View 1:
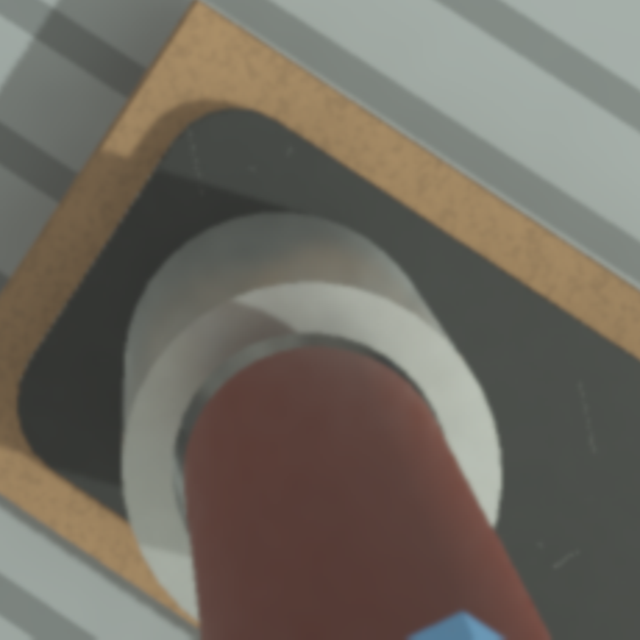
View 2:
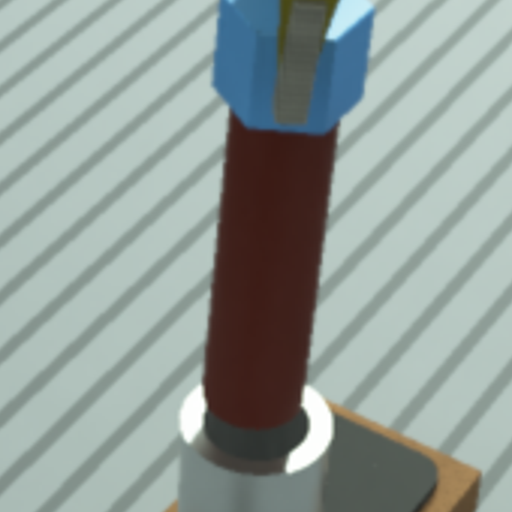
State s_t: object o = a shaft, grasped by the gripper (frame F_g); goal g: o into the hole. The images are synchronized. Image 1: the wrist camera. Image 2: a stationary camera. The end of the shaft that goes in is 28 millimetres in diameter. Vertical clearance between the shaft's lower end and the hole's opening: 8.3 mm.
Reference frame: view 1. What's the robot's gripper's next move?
Tilt the shaft's rear end 2 degrees toward the top of the picture, pivoting on its tip. Shift the shaft 1.6 mm toward the bottom of the picture. Then guide it straight in.
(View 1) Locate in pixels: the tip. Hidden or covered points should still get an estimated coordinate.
(315, 474)
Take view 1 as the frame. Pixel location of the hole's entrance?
(310, 471)
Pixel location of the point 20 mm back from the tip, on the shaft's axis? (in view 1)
(332, 530)
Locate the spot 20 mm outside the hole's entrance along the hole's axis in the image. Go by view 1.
(324, 518)
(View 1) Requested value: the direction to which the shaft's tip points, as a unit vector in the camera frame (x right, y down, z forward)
[0.04, -0.01, 1.00]
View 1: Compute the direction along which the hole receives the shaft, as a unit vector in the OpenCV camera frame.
[0.06, 0.03, 1.00]
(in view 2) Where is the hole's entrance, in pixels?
(256, 421)
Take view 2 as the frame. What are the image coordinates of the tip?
(251, 399)
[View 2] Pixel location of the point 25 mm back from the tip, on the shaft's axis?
(260, 329)
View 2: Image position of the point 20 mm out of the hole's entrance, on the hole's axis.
(260, 367)
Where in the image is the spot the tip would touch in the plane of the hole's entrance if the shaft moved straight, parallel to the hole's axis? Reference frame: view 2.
(250, 422)
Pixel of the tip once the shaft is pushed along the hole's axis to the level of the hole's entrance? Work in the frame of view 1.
(309, 456)
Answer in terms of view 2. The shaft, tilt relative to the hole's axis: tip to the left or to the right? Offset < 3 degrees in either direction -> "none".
none
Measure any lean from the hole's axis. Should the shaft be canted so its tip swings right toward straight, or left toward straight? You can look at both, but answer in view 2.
Right
